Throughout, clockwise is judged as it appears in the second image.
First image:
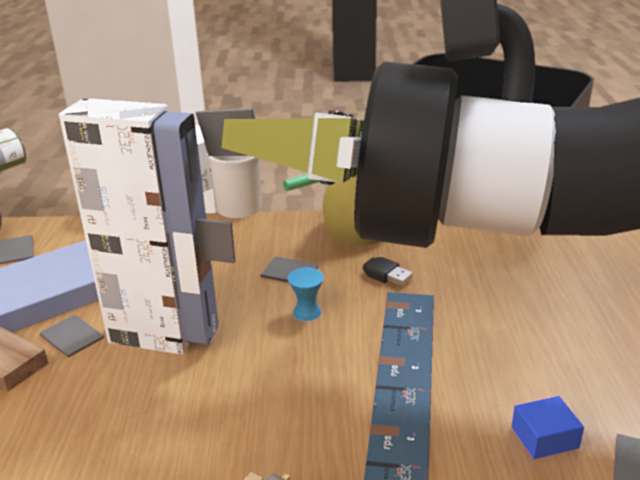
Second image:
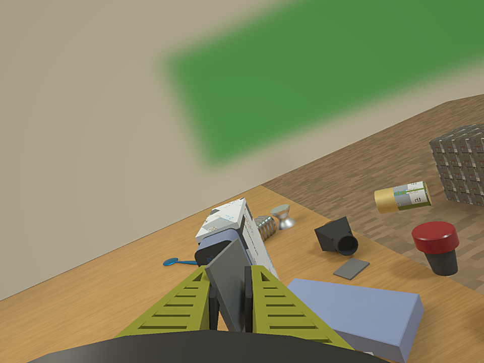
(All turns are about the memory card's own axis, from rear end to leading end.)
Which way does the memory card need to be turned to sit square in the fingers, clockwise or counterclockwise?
clockwise
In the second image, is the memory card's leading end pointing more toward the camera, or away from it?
away
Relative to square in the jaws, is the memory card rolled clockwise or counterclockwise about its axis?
counterclockwise
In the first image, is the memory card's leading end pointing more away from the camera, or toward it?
away
